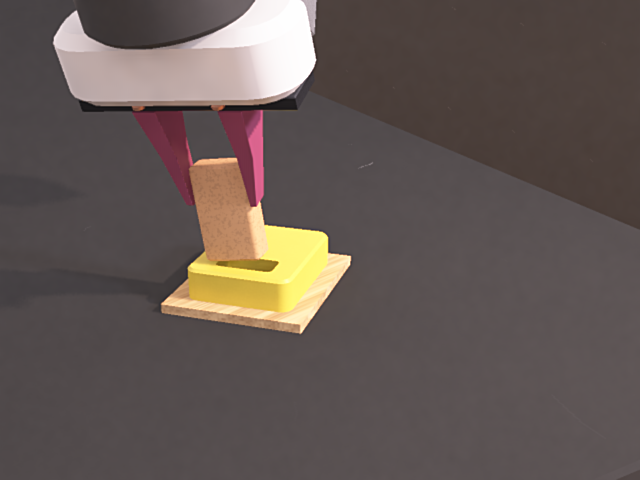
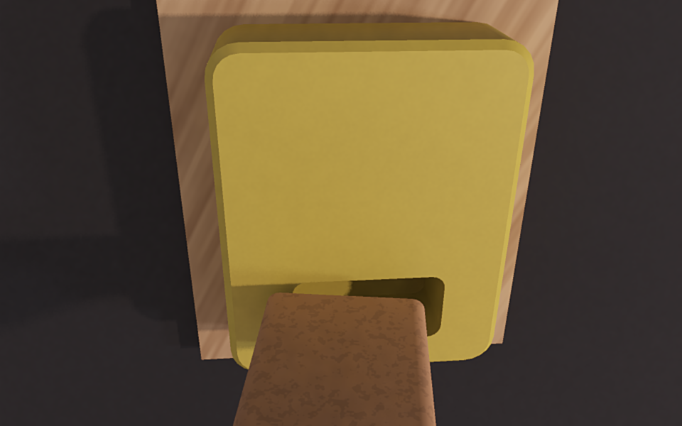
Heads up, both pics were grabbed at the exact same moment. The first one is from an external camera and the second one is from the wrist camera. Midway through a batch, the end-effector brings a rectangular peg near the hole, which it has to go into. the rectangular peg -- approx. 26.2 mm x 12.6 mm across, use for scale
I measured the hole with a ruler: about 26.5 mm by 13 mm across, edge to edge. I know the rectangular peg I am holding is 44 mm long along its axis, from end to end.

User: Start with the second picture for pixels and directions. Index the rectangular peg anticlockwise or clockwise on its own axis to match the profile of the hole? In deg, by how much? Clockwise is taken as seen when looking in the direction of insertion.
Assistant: 0.5° anticlockwise

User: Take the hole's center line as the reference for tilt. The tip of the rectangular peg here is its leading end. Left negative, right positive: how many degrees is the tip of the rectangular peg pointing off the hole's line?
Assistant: 8.6°

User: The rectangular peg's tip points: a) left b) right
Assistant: b

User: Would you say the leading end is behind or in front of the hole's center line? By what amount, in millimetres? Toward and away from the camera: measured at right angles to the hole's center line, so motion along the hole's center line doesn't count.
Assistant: 1 mm in front
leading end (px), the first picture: [238, 256]
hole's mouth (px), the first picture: [247, 263]
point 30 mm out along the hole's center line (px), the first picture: [245, 199]
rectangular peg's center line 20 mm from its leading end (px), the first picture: [229, 213]
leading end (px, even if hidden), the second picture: [345, 322]
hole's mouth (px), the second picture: [368, 310]
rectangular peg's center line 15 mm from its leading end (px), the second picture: [339, 385]
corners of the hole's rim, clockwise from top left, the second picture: [292, 283], [446, 276], [439, 335], [294, 343]
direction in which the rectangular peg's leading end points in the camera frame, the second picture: [0.06, -0.47, 0.88]
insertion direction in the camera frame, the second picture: [-0.09, -0.46, 0.88]
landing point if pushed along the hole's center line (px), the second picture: [343, 311]
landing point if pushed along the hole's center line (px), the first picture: [238, 262]
